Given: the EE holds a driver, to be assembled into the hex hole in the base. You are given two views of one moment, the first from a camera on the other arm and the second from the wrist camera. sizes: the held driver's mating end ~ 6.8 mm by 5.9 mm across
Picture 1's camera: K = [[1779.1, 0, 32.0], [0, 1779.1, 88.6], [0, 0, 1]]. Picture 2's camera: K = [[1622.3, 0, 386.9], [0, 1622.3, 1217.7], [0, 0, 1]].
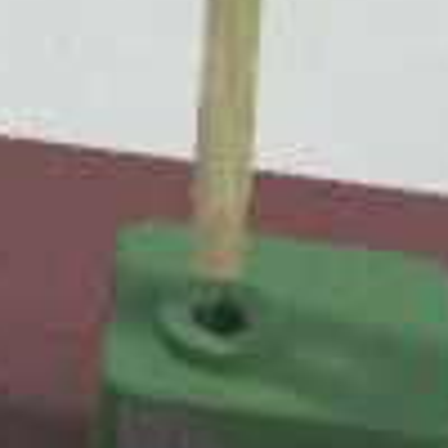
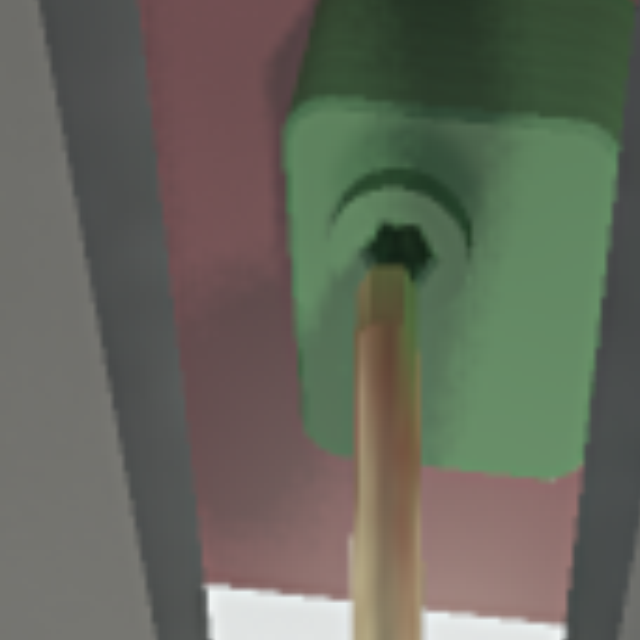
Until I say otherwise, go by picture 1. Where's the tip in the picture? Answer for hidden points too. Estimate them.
[217, 270]
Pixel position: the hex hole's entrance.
[219, 314]
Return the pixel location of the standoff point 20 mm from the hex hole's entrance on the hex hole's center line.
[241, 184]
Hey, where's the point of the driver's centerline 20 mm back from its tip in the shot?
[225, 123]
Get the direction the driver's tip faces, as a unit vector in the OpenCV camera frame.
[-0.01, 0.92, 0.38]
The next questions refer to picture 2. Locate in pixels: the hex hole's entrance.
[399, 256]
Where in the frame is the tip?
[387, 290]
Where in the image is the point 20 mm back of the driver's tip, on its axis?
[387, 415]
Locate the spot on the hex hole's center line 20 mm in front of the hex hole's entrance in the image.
[371, 389]
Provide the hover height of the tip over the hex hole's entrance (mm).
7
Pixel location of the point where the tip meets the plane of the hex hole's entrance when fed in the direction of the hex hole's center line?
[396, 245]
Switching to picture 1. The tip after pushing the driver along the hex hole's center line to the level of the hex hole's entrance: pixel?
[209, 314]
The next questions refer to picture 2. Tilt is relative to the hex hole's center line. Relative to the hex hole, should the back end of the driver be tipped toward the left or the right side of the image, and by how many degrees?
Toward the left side, 7 degrees
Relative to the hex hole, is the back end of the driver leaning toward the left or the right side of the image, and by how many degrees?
Toward the right side, 7 degrees
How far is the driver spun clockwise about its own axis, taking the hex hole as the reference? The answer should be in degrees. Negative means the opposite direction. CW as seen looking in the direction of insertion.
0
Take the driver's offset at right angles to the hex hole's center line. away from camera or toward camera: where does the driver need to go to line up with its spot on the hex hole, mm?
away from camera, 1 mm
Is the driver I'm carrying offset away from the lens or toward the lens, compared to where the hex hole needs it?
It's offset toward the lens.
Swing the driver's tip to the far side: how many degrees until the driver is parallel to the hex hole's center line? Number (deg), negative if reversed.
-6
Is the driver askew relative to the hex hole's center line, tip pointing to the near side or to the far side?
far side
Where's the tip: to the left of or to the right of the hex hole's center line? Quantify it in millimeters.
0 mm
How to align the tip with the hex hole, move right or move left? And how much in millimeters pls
0 mm
